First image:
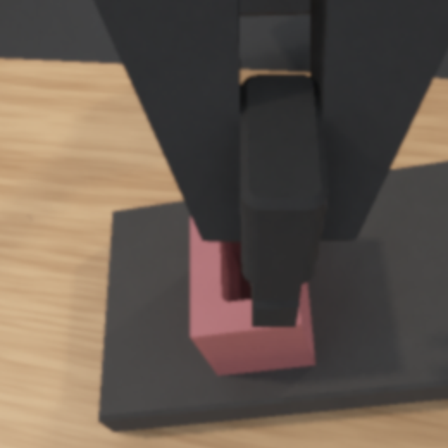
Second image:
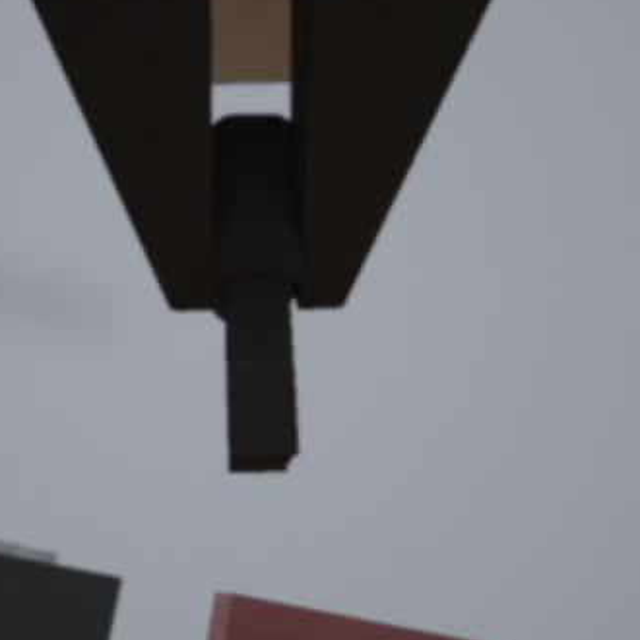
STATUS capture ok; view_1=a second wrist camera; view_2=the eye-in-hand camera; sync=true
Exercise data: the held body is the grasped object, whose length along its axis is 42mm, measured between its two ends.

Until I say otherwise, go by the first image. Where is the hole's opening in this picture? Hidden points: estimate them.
(241, 258)
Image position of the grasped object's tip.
(272, 285)
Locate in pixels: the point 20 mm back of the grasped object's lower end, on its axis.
(276, 225)
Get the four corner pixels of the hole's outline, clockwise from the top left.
(219, 221), (260, 215), (265, 297), (221, 303)
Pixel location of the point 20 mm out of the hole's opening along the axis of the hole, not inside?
(219, 207)
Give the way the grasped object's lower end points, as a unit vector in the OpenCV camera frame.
[0.01, 0.54, 0.84]
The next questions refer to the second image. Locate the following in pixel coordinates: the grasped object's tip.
(261, 464)
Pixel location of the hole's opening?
(334, 614)
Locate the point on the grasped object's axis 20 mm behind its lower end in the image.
(255, 305)
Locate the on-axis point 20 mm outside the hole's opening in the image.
(358, 409)
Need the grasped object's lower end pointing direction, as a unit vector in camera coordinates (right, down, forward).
[0.02, 0.93, -0.37]
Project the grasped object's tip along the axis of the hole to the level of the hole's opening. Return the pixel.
(240, 596)
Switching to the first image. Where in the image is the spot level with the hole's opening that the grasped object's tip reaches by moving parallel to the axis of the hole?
(285, 318)
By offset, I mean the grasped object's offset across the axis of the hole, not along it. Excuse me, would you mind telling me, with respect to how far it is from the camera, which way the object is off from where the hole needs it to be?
Too near the camera
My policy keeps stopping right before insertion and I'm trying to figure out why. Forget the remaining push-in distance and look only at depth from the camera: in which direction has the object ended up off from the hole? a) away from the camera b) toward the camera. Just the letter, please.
b
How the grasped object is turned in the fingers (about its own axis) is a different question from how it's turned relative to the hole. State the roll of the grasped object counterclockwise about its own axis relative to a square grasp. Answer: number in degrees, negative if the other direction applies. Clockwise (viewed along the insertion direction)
0
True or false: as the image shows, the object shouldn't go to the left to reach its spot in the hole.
False
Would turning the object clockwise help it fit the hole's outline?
No.
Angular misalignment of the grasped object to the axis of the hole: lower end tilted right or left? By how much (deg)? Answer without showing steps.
11 degrees left
